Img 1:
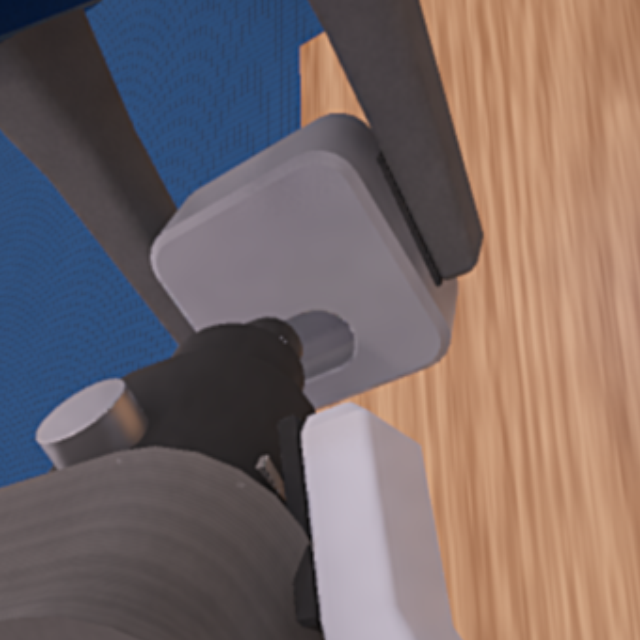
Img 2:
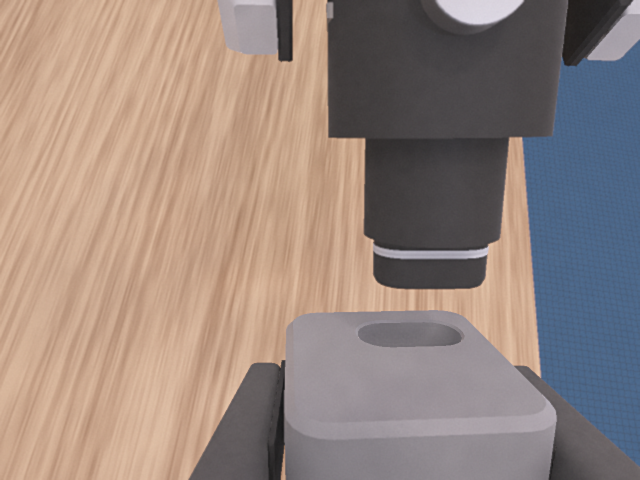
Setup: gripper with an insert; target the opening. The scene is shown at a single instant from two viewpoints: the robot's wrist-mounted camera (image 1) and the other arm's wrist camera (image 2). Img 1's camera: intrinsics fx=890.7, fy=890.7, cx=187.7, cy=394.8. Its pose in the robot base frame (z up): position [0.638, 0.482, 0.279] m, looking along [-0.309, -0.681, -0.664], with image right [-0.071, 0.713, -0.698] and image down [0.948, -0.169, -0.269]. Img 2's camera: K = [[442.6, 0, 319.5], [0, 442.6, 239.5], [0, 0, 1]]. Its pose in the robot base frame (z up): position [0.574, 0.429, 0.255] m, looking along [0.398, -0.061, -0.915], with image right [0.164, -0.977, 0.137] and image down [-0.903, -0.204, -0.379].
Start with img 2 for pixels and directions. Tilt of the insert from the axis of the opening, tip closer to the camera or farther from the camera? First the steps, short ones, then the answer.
If it were straight, the insert would be seen about 73° from end-on
It's seen about 71° from end-on
Its rear end leans 73 - 71 = 2° closer to the camera, so its tip points farther from the camera
So: Farther
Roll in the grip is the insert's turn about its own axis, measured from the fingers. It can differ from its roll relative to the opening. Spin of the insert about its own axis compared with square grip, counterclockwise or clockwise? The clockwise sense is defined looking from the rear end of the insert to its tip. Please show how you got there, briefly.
Across its tip, its midline runs from x=375, y=279 to x=479, y=279
Square in the fingers, that would run from x=376, y=281 to x=478, y=277
So it's rolled about 5° clockwise
So: Clockwise
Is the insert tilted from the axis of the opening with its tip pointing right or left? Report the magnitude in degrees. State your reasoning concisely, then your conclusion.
Tip at x=427, y=279
30 mm back along its center line: x=439, y=53
If it were straight, that would be at x=441, y=54
The difference has a component of 1.8 px left
At about 8.17 px/mm, that's 1.8 / 8.17 = 0.2 mm
Its rear end leans asin(0.2 / 30) = 0° that way
So: 0°
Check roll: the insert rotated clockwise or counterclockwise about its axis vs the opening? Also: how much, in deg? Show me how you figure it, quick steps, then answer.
Across its tip, its midline runs from x=375, y=279 to x=479, y=279
Matched to the opening, that would run from x=376, y=281 to x=478, y=277
So it's rolled about 5° clockwise
So: 5° clockwise
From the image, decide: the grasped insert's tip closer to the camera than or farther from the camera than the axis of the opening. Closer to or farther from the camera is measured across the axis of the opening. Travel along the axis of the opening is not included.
Closer
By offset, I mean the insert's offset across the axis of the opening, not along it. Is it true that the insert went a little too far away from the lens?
No
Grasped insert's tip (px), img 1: x=248, y=352
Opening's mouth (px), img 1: x=298, y=351
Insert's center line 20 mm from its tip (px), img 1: x=203, y=440
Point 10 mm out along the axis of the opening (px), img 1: x=282, y=390
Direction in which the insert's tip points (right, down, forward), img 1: [0.31, -0.54, 0.78]
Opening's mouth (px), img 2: x=409, y=332
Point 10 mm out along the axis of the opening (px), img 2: x=412, y=274
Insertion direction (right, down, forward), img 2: [0.00, 0.98, 0.22]
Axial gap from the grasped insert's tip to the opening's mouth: 11.6 mm
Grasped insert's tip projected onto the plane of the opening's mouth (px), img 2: x=423, y=354
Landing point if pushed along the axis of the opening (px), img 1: x=268, y=308
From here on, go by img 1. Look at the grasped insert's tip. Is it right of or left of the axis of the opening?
Left
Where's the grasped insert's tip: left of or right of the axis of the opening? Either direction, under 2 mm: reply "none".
Left
